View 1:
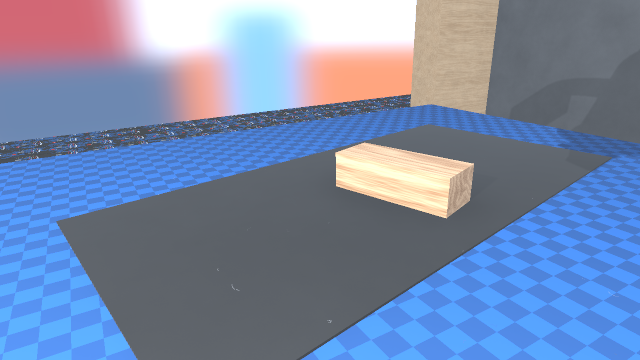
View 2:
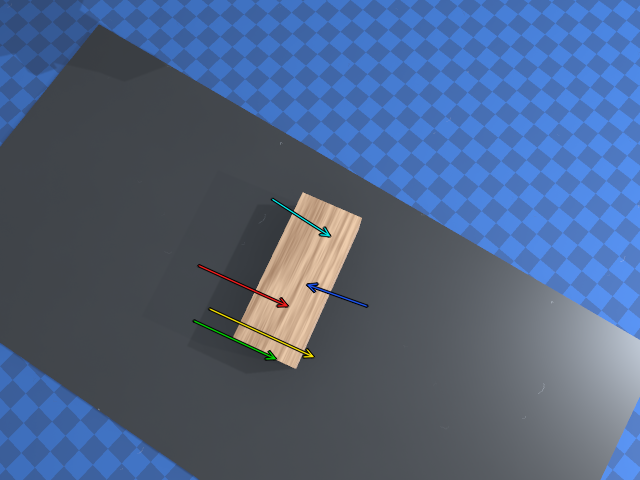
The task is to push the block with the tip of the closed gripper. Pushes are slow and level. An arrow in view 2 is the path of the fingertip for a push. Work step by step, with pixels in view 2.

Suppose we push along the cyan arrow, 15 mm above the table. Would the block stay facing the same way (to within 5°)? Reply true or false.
Center of mass: (299, 280)
Path: (272, 199) to (329, 235)
Looking along the push, its line passes 37 mm left of the center of mass.
Pushing on the left turns it clockwise.
Answer: false
